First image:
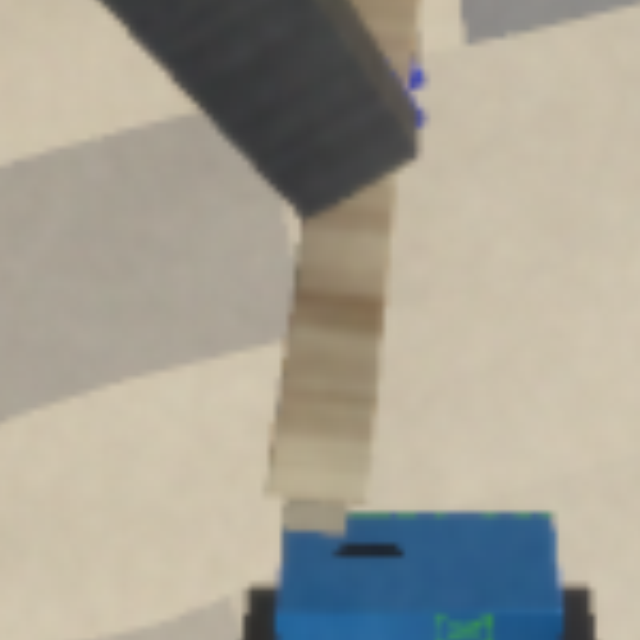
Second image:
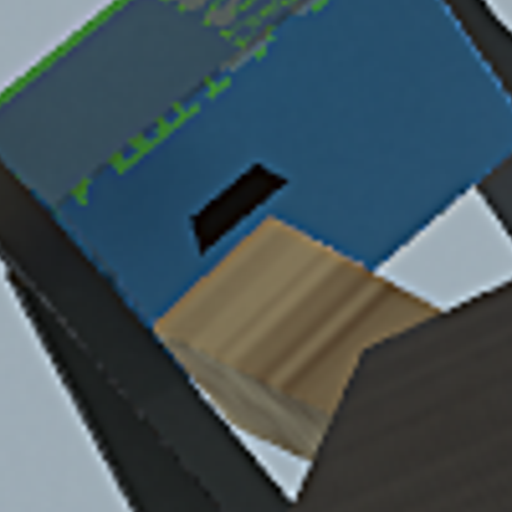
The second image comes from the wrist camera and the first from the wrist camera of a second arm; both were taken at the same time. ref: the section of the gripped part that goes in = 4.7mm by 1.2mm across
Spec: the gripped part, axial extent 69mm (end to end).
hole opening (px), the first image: (369, 551)
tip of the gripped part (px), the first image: (313, 527)
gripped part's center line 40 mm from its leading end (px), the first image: (371, 21)
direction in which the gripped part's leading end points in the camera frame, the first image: [-0.12, 0.80, 0.59]
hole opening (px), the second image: (234, 204)
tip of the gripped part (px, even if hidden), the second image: (207, 299)
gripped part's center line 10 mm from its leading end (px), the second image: (309, 351)
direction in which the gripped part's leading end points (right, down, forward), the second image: [-0.56, -0.24, 0.79]
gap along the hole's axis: 3 mm
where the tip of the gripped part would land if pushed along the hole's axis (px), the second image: (185, 280)
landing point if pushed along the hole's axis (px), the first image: (314, 561)

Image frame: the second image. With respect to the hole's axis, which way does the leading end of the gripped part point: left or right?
left

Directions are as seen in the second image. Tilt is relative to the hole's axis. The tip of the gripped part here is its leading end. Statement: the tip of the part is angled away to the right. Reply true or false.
false

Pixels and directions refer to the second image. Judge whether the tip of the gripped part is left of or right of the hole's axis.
left

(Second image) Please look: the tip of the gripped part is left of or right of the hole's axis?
left

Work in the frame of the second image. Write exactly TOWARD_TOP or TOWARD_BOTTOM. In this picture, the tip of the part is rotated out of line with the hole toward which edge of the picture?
TOWARD_BOTTOM

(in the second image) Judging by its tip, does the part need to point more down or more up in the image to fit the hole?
up

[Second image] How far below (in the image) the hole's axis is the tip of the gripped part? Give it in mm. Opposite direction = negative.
3
